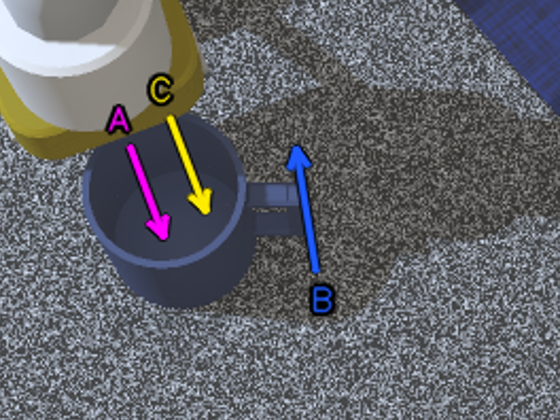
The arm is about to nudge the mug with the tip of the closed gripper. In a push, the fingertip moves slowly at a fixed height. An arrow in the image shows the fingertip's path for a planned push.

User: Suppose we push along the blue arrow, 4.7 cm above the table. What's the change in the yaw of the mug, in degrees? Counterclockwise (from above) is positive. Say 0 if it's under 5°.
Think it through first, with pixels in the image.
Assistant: The push goes from (315, 270) to (296, 149).
In the image, it goes mostly up.
The center of mass is at (187, 217). Projected to the push's height, it's at (186, 213).
The push's line passes right of the center of mass.
Pushing up, right of the center of mass, turns it counterclockwise.
Answer: 37
